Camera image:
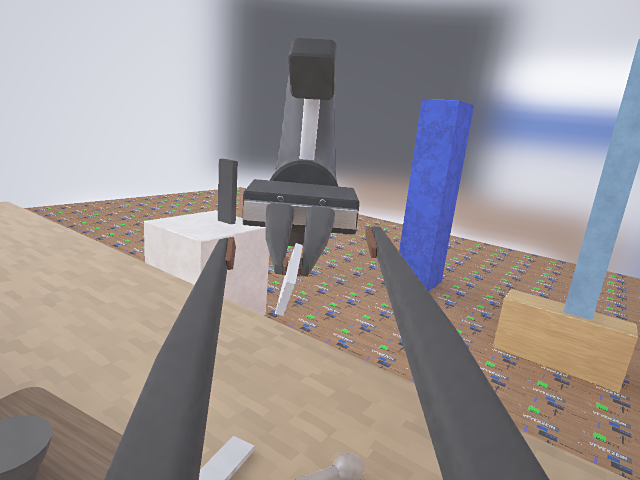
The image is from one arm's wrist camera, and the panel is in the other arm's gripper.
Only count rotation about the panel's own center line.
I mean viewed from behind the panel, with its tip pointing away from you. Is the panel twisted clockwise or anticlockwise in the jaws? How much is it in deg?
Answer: 14.7 degrees anticlockwise
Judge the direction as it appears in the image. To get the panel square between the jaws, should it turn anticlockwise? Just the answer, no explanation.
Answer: yes
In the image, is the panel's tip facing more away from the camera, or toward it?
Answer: toward
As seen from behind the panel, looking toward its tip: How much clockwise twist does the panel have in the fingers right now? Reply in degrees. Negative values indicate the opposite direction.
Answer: -14.7
